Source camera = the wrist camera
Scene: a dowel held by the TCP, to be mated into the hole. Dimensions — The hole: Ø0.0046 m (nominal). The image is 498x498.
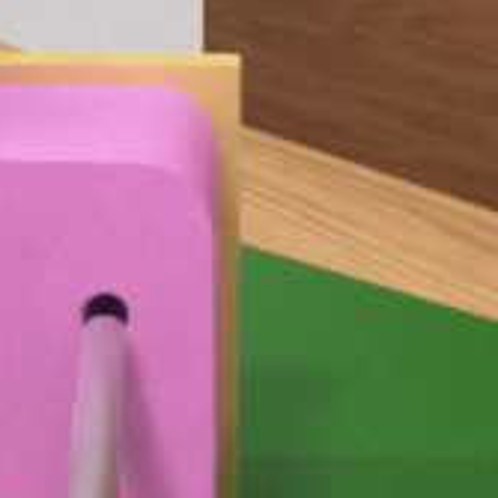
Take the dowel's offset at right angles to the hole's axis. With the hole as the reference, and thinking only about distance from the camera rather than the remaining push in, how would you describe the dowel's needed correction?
Closer to the camera

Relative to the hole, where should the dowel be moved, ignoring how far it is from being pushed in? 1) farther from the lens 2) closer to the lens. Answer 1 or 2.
2

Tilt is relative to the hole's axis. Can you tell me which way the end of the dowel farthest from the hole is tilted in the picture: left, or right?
Right

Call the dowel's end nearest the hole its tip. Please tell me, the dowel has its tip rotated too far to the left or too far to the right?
Too far to the left.

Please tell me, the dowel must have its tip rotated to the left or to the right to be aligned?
To the right.

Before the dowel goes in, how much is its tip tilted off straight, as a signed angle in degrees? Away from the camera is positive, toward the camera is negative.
-3.7°
